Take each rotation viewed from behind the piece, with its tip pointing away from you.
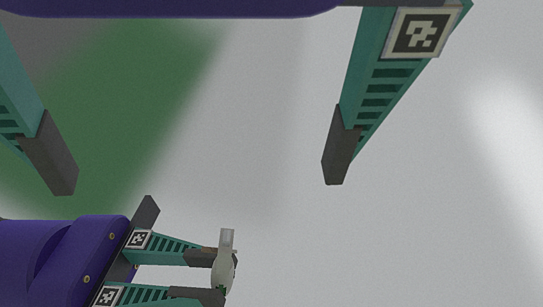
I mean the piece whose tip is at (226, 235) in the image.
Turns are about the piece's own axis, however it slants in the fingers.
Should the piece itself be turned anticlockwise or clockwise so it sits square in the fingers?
Anticlockwise
